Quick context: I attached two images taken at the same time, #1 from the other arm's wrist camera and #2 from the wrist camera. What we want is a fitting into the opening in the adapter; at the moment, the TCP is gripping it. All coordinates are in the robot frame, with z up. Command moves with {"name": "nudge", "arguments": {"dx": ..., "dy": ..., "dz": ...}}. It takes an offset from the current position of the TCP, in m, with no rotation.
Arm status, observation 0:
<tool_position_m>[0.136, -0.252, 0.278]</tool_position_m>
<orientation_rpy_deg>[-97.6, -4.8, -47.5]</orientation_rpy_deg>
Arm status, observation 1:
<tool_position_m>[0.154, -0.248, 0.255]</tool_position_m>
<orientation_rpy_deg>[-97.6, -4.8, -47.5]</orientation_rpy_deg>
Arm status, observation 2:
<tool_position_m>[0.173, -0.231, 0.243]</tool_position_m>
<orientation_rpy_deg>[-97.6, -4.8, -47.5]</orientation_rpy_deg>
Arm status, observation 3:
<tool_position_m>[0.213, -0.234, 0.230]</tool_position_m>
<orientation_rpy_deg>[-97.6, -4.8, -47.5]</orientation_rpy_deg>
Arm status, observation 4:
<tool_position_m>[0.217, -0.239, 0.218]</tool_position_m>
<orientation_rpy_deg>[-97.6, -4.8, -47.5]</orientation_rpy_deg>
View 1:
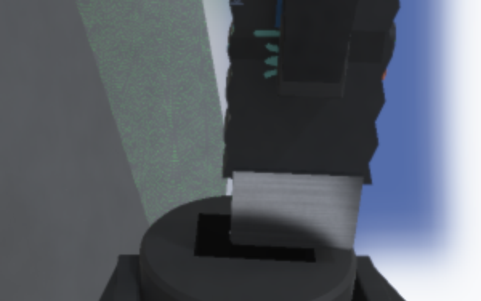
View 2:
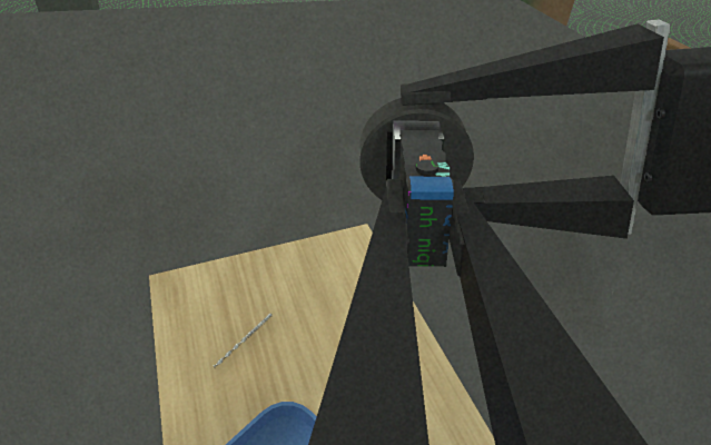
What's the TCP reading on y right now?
-0.239

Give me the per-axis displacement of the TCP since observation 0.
[0.081, 0.013, -0.060]

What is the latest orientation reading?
[-97.6, -4.8, -47.5]
